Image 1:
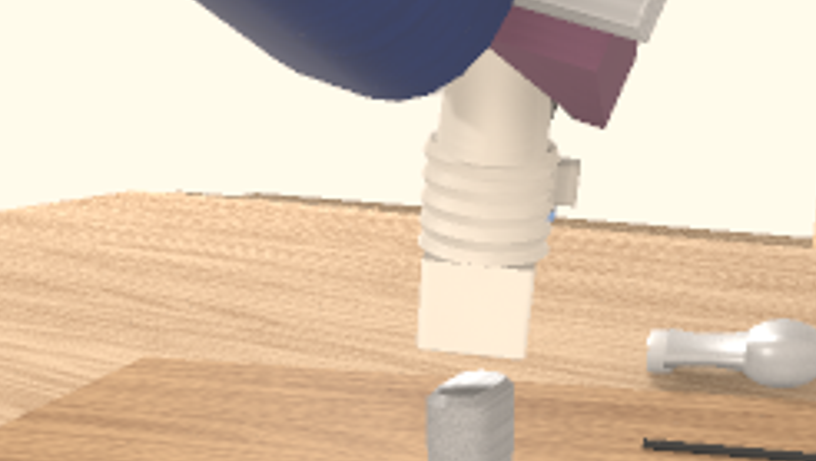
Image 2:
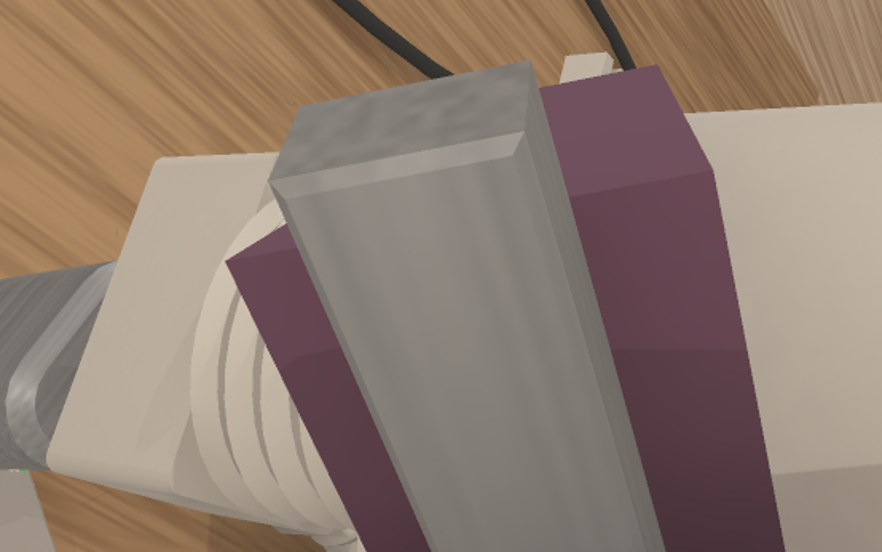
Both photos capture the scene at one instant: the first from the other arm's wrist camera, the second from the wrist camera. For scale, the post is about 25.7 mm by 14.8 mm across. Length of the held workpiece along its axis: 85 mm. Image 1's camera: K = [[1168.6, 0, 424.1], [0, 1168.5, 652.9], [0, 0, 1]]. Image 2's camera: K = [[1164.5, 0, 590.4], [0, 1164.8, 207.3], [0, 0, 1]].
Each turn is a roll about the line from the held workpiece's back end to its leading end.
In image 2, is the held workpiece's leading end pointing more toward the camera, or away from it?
away
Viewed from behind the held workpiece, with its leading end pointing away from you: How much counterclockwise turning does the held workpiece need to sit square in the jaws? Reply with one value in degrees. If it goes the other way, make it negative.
-31
